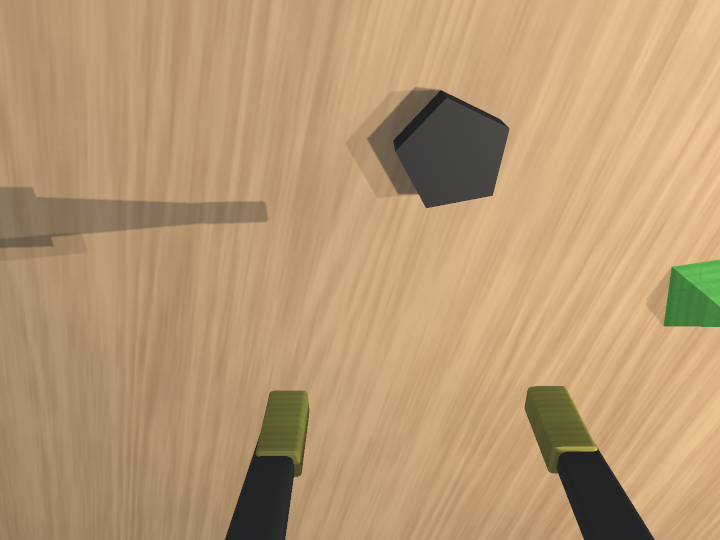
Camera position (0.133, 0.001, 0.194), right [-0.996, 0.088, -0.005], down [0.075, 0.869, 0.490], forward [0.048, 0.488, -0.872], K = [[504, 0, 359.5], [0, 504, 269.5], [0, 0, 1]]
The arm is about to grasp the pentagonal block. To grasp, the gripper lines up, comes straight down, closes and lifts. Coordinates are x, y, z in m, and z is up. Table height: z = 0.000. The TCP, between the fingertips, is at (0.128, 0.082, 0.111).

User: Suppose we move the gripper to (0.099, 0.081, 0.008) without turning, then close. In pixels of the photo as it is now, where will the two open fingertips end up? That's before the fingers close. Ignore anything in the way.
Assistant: (403, 210) and (524, 207)

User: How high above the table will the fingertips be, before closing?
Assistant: 0.008 m

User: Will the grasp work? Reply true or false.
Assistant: false
